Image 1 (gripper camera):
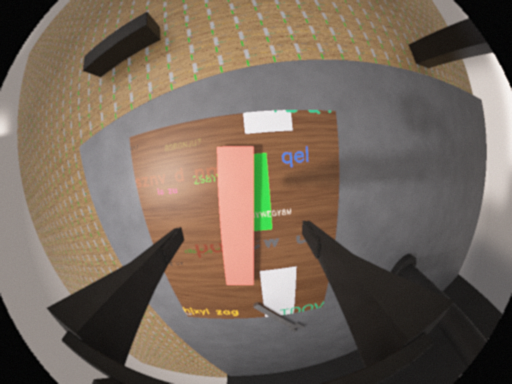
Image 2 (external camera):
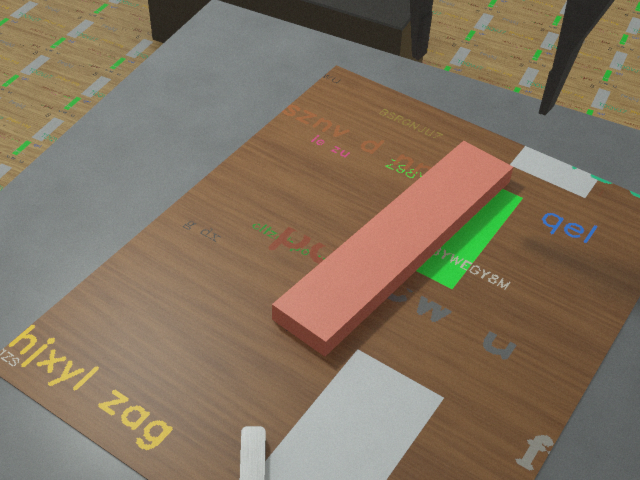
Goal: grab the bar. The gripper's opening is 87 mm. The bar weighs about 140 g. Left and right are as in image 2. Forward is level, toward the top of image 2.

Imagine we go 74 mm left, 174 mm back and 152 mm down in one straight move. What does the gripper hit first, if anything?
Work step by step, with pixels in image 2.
Path of the gripper's tip: (480, 82) to (357, 446)
Height above the table: 120 mm to -32 mm
After 167 mm, a finger hits the bar at (332, 302).
Answer: The bar
